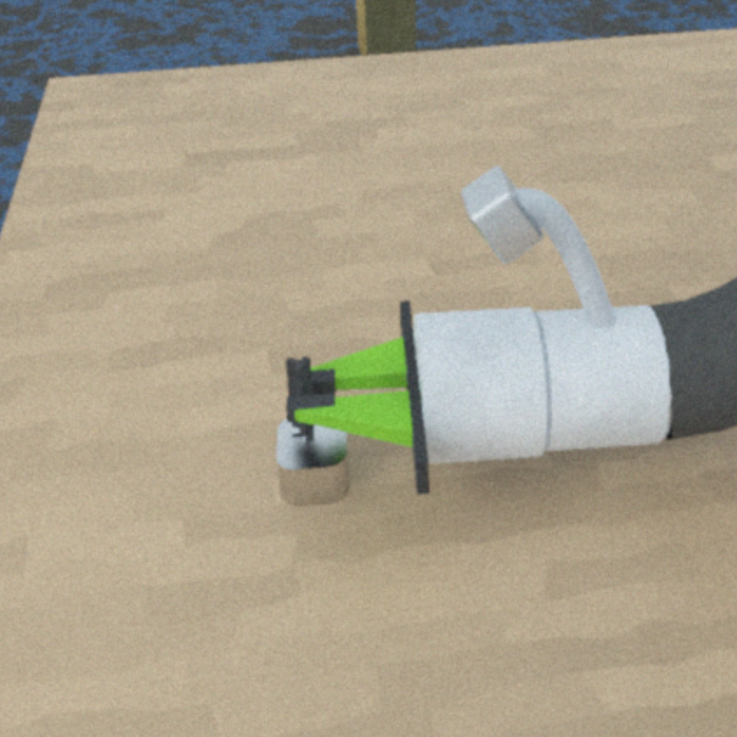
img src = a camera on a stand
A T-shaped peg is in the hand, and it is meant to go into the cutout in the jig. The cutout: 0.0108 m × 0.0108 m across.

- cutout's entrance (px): (303, 434)
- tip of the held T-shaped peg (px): (302, 428)
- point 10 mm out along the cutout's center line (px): (301, 419)
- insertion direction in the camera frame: [0.00, 0.86, 0.50]
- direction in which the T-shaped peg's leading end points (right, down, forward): [0.00, 0.86, 0.50]
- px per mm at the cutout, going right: 1.9
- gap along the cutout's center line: 5.5 mm
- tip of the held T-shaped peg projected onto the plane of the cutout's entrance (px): (302, 436)
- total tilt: 0 degrees
